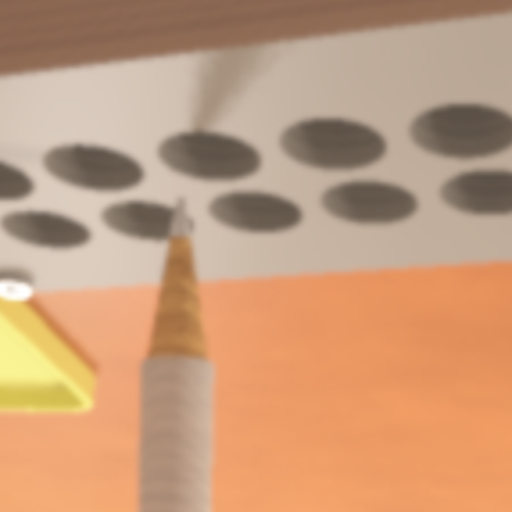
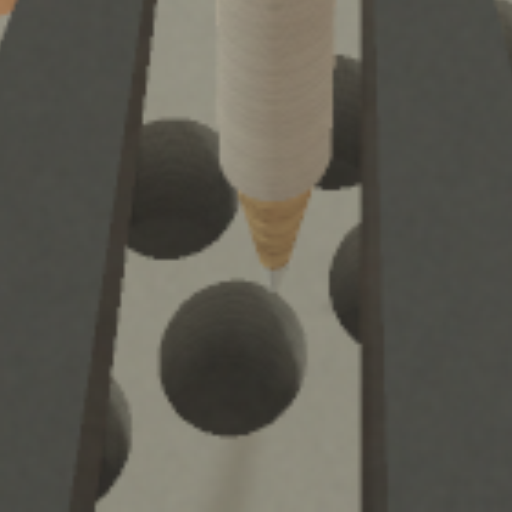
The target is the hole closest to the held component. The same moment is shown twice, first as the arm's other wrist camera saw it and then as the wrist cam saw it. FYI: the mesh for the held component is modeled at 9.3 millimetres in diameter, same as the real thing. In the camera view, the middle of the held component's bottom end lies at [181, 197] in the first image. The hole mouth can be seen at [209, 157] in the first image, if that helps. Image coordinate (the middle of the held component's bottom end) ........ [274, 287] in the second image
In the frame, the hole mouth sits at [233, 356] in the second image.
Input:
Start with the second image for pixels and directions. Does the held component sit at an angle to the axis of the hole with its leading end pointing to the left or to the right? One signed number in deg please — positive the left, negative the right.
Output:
-4

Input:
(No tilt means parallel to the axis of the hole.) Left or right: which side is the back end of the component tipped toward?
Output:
Left

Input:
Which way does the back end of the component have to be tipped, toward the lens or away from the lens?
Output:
Toward the lens

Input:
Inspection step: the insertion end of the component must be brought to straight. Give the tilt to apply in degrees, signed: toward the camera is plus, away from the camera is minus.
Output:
-9°

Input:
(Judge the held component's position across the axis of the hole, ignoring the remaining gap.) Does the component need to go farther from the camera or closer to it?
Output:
Closer to the camera, by 4.9 mm.

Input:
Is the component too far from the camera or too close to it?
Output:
Too far from the camera, by 4.9 mm.
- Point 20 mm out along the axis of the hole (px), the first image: [196, 309]
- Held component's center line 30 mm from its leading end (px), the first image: [175, 432]
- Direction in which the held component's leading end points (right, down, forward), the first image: [0.02, -1.00, 0.04]
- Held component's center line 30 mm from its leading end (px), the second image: [275, 86]
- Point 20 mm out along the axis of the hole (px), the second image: [244, 267]
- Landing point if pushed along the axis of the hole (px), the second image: [272, 302]
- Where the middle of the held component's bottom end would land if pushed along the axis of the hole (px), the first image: [183, 171]
